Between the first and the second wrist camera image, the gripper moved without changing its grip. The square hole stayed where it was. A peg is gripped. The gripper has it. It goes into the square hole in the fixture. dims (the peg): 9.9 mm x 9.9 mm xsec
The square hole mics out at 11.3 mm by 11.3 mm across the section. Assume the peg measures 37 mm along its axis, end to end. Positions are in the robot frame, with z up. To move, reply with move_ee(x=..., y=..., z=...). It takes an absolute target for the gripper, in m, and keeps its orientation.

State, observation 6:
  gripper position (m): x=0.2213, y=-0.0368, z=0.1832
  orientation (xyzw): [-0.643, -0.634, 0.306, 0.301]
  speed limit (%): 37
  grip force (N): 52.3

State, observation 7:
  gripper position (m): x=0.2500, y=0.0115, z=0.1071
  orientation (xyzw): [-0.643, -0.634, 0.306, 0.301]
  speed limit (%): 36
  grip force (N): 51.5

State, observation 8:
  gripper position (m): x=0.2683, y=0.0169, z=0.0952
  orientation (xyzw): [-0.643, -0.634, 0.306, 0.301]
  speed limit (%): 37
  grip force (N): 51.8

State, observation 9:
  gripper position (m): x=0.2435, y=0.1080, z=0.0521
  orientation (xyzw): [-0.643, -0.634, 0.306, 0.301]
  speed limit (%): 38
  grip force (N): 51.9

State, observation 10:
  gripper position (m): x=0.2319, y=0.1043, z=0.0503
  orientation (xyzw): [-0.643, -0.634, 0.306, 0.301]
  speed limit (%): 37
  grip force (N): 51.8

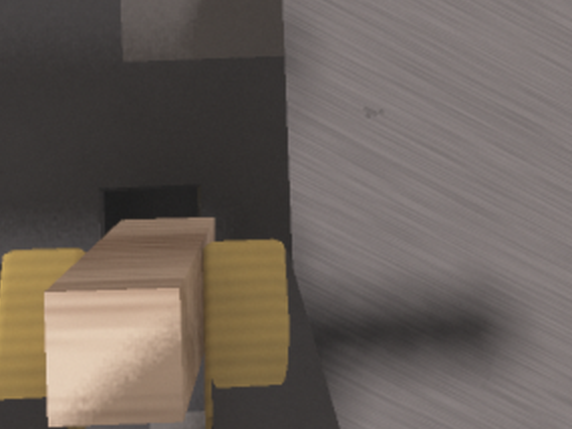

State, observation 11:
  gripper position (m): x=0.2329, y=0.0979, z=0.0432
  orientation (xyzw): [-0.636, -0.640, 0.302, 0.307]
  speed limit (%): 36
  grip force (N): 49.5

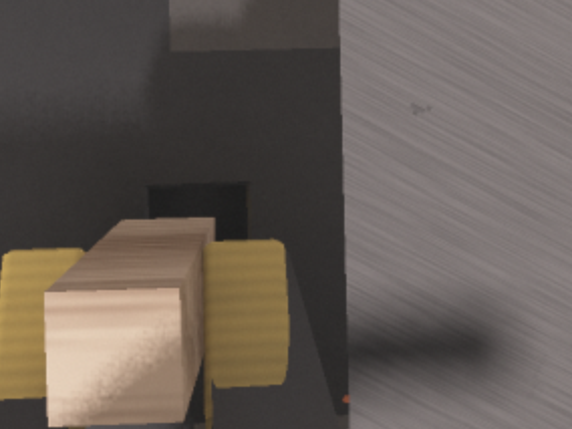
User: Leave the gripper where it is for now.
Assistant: move_ee(x=0.2329, y=0.0979, z=0.0432)
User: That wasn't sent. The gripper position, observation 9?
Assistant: x=0.2435, y=0.1080, z=0.0521
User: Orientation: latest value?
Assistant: [-0.636, -0.640, 0.302, 0.307]
